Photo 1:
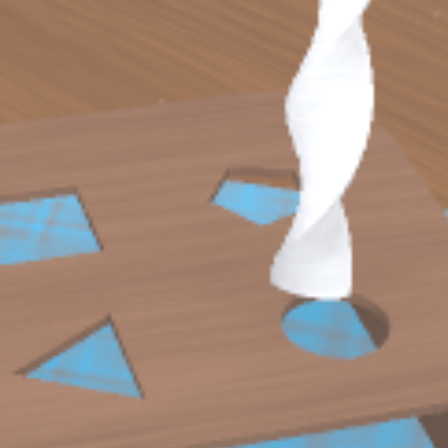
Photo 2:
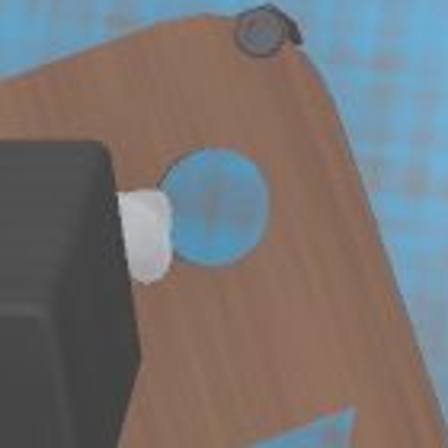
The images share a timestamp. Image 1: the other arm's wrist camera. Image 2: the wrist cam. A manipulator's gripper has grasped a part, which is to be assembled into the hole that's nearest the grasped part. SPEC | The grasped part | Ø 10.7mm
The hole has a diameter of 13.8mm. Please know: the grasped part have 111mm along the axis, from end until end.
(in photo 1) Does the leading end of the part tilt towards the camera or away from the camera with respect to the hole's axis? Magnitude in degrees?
Away, 1 degree

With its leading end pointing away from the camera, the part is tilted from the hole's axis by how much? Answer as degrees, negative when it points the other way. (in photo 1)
1

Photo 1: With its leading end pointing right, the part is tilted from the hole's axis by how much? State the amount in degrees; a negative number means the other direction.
0

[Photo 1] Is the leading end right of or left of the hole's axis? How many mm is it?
Left, 4 mm

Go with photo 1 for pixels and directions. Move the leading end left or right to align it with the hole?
Right

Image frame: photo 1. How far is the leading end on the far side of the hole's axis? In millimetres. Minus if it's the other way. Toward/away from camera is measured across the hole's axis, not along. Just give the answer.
7
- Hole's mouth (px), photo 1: (335, 323)
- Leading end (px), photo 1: (309, 285)
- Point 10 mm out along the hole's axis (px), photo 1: (342, 261)
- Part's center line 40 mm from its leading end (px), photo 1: (338, 24)
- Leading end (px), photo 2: (149, 235)
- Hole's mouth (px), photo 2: (211, 206)
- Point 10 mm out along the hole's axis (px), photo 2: (195, 207)
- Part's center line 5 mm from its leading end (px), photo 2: (140, 236)
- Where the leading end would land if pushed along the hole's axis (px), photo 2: (149, 235)
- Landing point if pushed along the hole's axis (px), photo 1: (309, 287)

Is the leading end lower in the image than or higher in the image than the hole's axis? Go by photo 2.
Lower

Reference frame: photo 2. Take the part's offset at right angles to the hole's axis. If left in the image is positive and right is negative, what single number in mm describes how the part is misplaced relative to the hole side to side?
+7 mm
